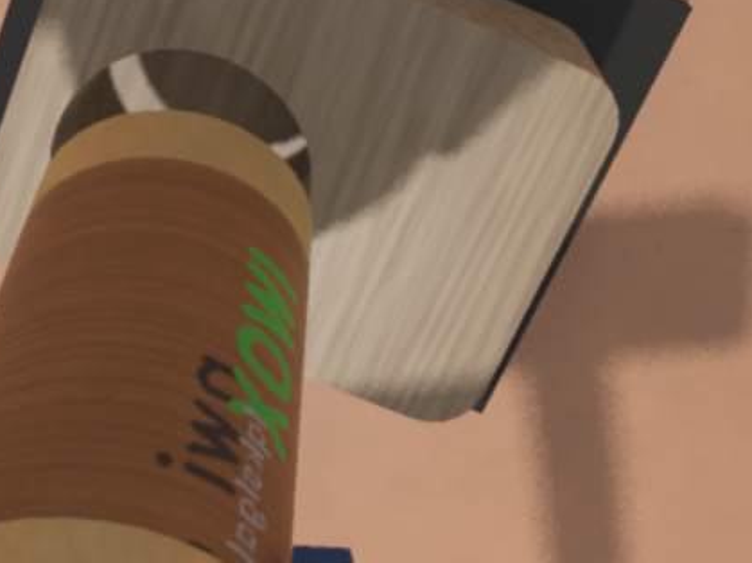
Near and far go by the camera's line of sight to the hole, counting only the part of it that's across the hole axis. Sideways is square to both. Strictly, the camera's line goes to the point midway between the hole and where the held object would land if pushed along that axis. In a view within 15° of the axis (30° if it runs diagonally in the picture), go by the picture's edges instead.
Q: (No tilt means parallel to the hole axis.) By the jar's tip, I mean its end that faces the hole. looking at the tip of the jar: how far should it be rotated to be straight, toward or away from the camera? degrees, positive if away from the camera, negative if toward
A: +14°
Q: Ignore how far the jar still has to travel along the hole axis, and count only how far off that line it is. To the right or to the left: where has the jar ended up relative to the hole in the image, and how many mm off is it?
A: To the right, 2.3 mm
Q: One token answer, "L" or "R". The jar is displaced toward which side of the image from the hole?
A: R
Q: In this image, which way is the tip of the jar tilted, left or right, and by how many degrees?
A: Left, 8 degrees
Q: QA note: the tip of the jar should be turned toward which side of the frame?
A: Right
